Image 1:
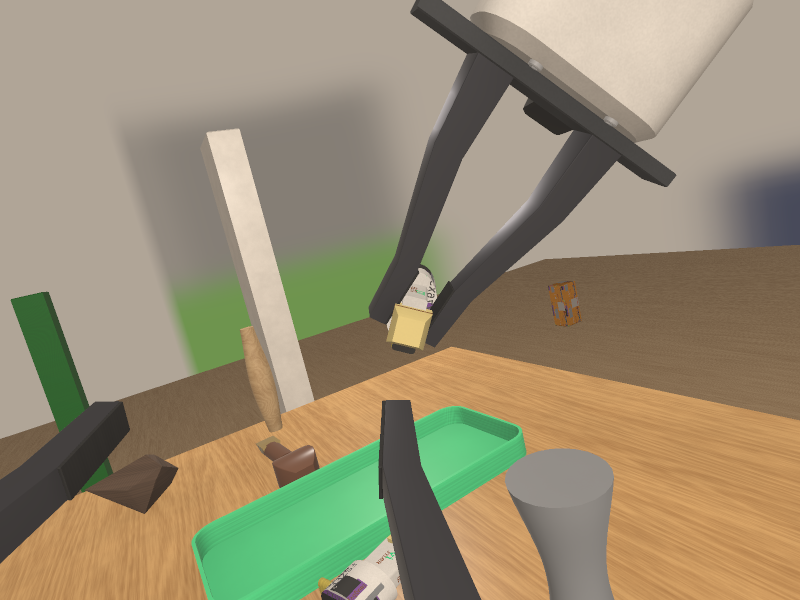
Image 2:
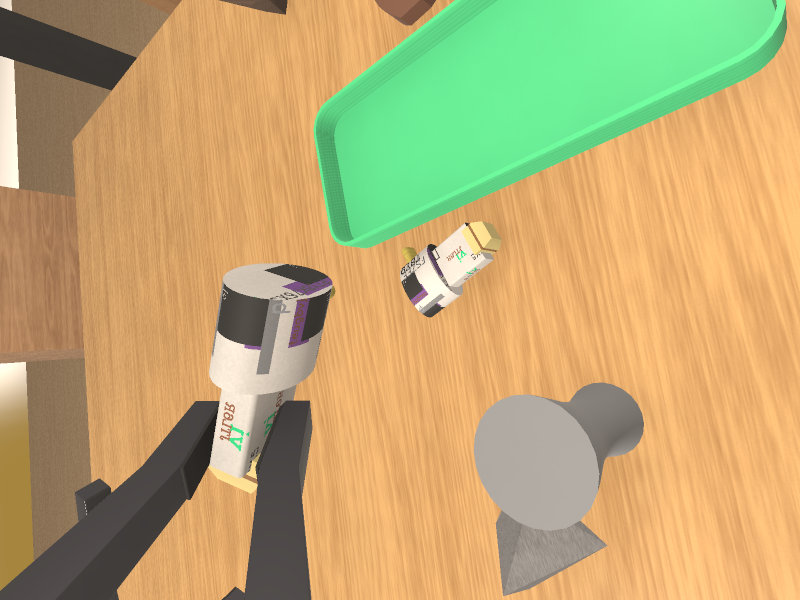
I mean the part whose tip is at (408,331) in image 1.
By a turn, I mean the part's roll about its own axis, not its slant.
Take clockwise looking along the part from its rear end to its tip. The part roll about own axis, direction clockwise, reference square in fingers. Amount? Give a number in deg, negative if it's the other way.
16
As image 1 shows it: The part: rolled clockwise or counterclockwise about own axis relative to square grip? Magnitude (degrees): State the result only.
16° counterclockwise
